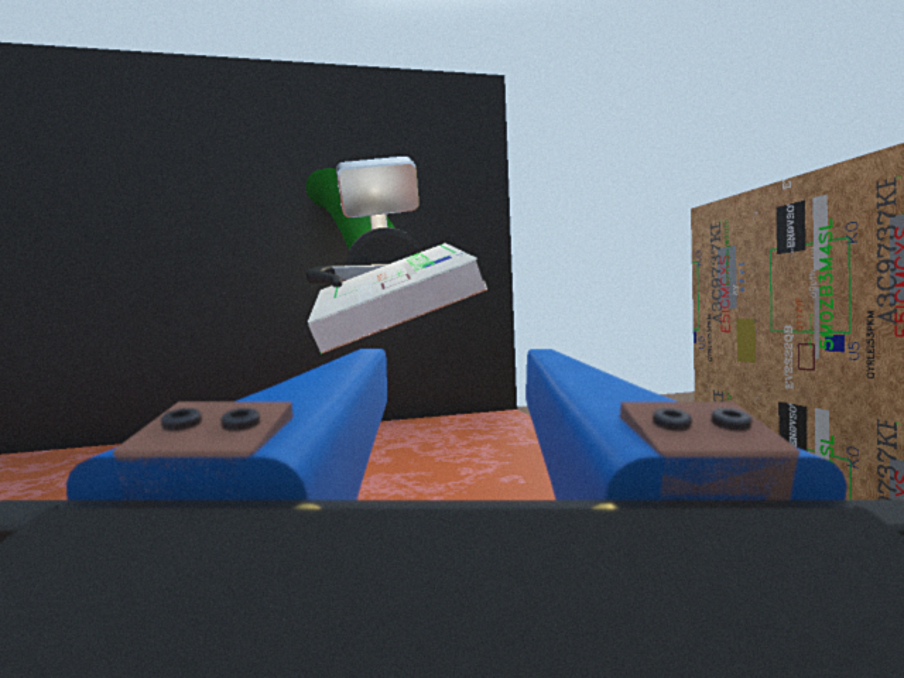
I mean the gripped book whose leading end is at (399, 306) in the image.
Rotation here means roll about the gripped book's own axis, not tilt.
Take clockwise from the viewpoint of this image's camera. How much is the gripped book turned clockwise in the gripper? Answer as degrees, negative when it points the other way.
-19
